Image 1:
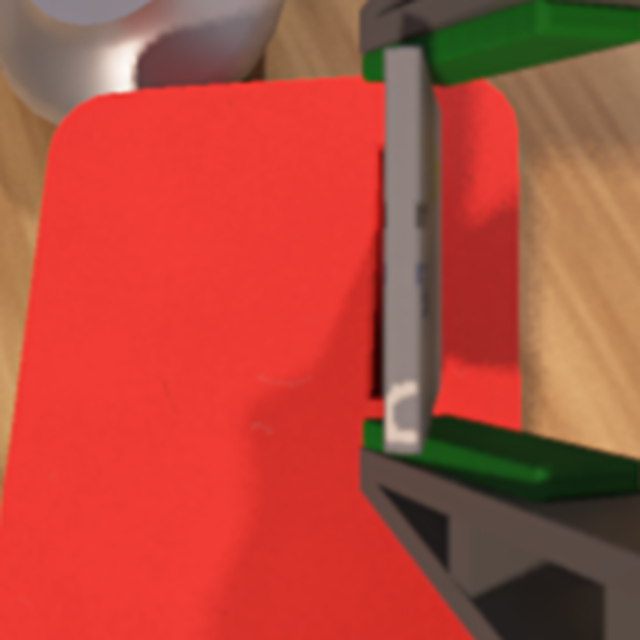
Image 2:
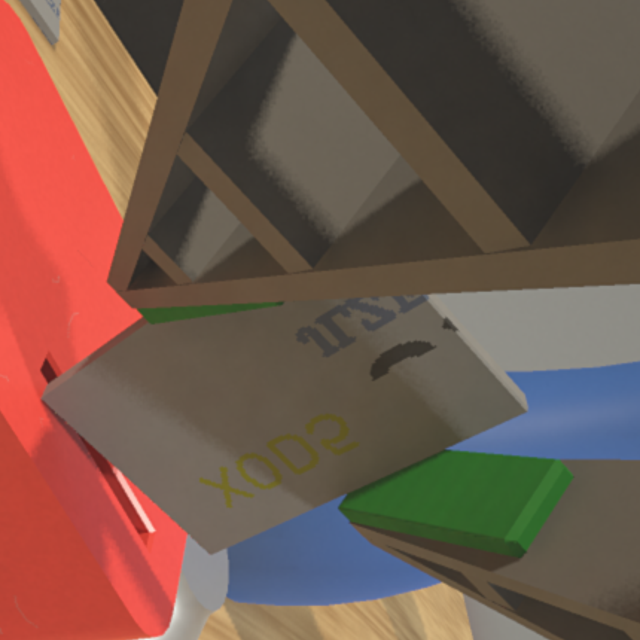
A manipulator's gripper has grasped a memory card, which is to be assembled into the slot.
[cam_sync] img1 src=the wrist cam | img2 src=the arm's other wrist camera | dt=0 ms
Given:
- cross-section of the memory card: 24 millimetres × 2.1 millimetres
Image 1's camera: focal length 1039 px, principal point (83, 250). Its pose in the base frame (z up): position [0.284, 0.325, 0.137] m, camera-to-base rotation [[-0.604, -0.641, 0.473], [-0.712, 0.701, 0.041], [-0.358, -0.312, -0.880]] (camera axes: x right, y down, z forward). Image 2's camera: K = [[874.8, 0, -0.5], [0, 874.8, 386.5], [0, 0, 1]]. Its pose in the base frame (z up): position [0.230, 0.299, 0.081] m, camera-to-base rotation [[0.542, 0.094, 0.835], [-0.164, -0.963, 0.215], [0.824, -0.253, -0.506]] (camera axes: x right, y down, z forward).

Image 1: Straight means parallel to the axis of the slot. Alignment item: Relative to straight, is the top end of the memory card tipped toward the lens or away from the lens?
The top end is tipped 18° toward the lens.
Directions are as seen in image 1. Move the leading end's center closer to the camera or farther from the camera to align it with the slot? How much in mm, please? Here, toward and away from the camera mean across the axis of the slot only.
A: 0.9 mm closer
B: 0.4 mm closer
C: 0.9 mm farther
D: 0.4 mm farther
C
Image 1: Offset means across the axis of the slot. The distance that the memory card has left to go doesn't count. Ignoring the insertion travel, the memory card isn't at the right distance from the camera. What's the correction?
Move it farther from the camera.
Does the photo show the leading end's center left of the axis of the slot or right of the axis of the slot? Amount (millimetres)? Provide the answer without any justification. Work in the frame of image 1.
right, 3.6 mm
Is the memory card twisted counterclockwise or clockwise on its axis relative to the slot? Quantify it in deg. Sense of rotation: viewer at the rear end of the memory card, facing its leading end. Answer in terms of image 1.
0 degrees
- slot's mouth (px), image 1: (389, 264)
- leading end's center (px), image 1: (428, 250)
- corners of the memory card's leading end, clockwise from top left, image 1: (415, 114), (441, 113), (441, 387), (415, 386)
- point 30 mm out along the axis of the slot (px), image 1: (345, 129)
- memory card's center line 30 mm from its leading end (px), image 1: (403, 250)
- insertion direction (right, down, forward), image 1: [0.36, 0.31, 0.88]
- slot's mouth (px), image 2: (101, 456)
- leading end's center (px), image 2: (129, 472)
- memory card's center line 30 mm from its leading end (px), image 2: (410, 312)
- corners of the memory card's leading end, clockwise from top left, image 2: (45, 386), (211, 540), (209, 555), (39, 399)
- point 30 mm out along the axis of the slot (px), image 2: (410, 382)
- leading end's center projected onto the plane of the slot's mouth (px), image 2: (94, 480)
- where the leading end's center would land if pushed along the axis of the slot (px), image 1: (431, 263)
